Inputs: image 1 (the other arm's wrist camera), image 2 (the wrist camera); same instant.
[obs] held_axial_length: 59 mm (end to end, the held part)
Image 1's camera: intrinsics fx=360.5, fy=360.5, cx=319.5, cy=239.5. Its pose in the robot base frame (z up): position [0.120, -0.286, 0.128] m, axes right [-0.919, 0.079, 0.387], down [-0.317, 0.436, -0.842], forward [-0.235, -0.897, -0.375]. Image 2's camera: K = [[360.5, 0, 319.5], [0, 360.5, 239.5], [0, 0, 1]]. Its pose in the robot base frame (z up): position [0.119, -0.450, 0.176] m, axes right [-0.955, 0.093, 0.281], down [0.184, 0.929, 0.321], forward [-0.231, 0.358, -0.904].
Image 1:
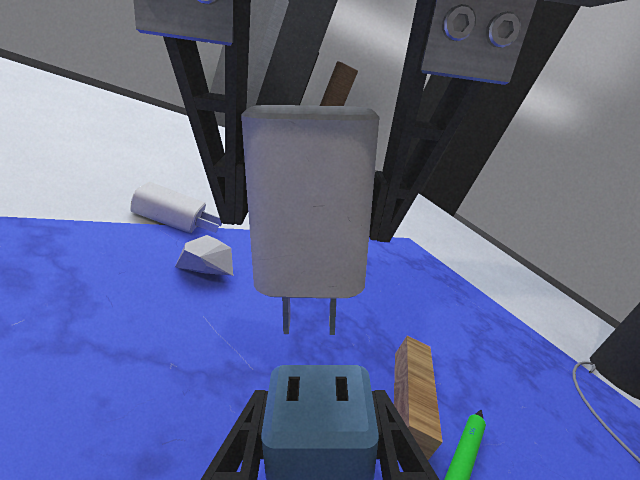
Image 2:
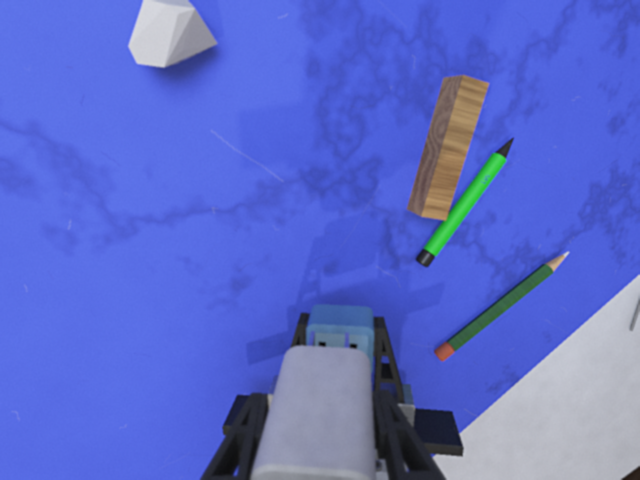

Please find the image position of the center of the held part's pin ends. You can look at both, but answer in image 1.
(309, 328)

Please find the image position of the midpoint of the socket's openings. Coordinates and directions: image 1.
(317, 388)

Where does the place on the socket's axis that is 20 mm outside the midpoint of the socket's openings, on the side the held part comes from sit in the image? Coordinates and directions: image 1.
(317, 327)

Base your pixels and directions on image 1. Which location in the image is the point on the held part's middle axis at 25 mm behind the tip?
(310, 249)

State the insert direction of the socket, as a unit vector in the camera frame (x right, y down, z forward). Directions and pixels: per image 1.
[0.00, 0.90, 0.44]

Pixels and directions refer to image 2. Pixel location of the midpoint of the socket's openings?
(337, 350)

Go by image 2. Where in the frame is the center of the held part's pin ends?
(330, 338)

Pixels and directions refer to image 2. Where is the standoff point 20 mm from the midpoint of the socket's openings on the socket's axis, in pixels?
(334, 386)

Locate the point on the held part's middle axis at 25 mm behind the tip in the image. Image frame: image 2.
(324, 387)

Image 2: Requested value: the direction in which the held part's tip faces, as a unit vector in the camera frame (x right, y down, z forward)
[0.09, -0.37, 0.93]

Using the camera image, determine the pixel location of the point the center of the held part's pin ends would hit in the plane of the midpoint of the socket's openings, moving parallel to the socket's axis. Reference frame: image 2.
(332, 323)

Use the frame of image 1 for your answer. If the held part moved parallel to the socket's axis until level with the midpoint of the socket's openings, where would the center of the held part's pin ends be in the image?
(309, 352)

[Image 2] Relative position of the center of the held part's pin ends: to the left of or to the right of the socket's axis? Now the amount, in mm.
3.6 mm left

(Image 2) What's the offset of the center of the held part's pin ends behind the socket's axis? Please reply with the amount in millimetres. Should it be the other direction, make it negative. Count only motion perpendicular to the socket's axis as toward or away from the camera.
-12.6

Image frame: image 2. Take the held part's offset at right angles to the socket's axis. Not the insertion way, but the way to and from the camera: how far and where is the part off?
12.6 mm too close to the camera

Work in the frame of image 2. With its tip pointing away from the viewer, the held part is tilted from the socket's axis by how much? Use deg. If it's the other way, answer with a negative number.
0

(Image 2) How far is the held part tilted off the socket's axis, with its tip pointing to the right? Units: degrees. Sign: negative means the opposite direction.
-1

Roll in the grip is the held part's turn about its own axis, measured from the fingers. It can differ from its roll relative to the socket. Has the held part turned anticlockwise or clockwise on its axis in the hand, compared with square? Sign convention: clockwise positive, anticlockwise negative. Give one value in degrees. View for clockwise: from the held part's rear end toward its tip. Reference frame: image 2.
0
